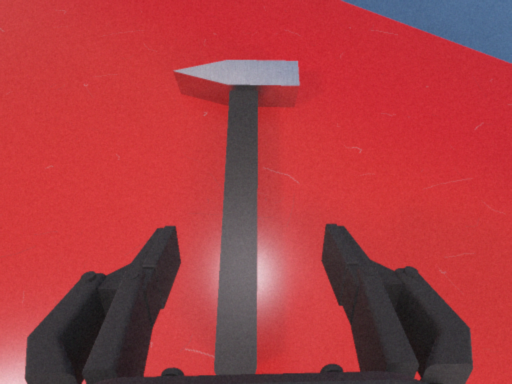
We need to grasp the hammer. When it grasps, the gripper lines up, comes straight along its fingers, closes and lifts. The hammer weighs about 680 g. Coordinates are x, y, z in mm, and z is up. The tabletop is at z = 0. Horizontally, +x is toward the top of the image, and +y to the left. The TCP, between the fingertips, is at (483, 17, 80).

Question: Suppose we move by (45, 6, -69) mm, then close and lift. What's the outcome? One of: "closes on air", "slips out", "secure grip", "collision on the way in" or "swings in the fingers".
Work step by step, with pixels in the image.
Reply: Open fingertips: (199, 203) and (288, 202)
Their height above the table: 12 mm
Way in: clear.
The fingers overlap it by 24 mm from their tips.
Width at the pads: 25 mm
Once gripped, the pads press on it head-on.
Weight: about 680 g
Center of mass: (247, 96)
That's more twist than the pads can resist.
Answer: swings in the fingers
